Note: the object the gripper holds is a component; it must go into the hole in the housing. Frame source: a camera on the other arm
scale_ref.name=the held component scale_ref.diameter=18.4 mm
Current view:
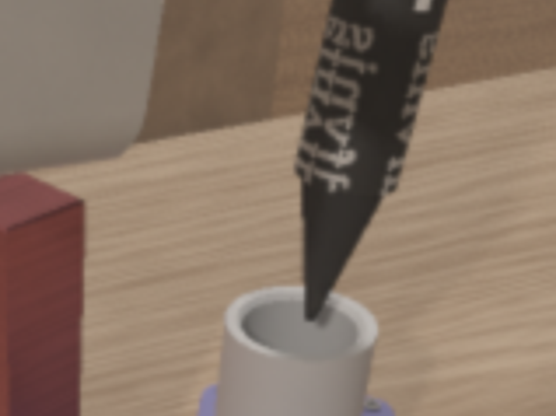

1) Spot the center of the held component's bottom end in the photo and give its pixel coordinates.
[309, 319]

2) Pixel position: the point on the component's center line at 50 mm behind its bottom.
[379, 40]

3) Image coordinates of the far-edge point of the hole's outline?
[304, 295]

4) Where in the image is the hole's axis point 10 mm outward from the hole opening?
[307, 274]

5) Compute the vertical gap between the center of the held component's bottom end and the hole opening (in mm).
2.2 mm

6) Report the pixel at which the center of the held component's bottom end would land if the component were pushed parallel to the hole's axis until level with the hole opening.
[308, 330]

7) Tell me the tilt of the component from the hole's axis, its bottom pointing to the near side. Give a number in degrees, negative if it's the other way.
7

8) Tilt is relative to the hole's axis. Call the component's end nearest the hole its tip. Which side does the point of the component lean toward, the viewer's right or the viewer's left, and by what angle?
The viewer's left, 5°

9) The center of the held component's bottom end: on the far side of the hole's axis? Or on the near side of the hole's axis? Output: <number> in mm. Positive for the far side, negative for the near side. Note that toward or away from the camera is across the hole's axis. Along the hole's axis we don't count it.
-2.7

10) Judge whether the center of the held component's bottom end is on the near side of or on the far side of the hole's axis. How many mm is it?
Near side, 2.7 mm
